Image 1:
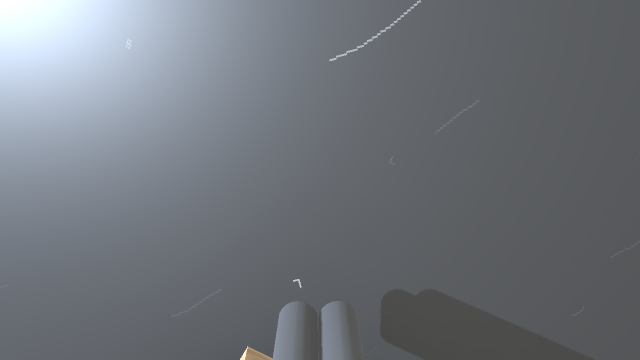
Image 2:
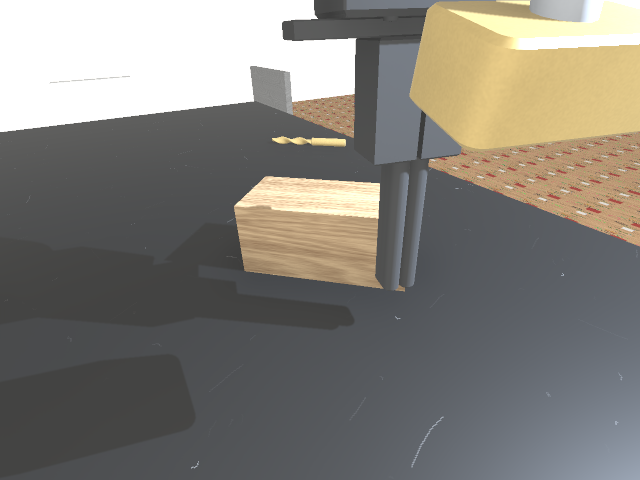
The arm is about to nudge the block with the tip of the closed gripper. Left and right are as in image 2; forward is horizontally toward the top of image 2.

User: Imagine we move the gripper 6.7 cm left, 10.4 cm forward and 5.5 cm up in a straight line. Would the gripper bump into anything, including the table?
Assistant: Yes
